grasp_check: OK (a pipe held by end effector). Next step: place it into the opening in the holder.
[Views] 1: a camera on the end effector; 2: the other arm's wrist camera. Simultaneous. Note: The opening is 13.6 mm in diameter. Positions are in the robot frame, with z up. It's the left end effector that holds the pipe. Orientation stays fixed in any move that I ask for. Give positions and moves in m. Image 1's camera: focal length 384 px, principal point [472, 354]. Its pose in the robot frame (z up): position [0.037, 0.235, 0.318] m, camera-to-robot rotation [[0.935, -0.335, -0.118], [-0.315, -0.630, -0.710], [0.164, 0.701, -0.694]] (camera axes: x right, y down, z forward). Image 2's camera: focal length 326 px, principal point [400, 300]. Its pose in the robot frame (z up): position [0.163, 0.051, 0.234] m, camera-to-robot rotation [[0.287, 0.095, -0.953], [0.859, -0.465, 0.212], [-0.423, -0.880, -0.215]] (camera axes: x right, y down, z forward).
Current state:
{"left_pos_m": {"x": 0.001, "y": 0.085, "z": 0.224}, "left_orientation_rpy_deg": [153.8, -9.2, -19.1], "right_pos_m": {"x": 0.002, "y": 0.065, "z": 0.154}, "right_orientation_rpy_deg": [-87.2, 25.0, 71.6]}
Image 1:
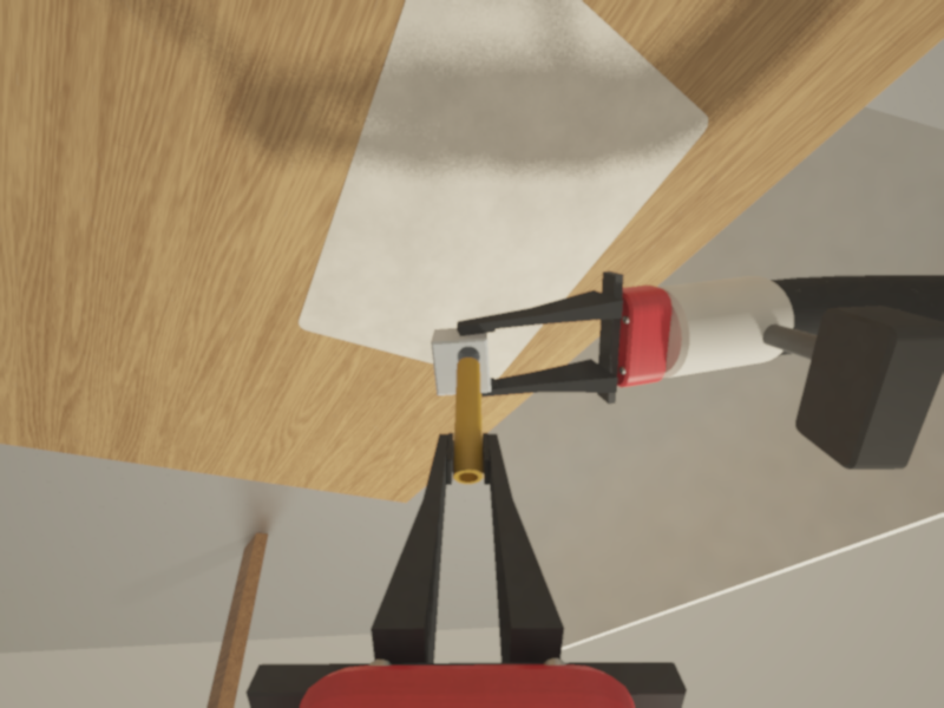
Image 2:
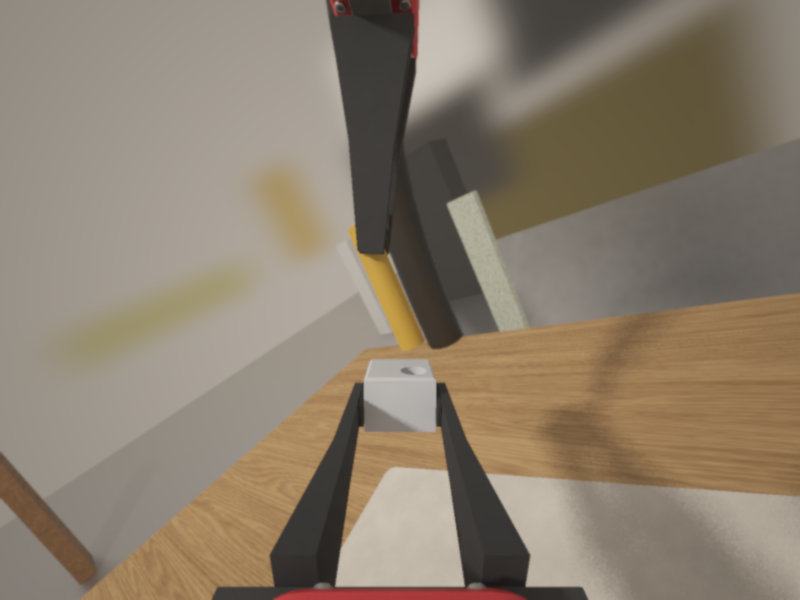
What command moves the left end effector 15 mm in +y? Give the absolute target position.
{"x": 0.001, "y": 0.100, "z": 0.224}
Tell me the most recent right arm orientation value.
[-87.2, 25.0, 71.6]
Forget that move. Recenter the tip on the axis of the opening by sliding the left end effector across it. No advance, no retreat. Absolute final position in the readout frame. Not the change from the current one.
{"x": 0.001, "y": 0.085, "z": 0.224}
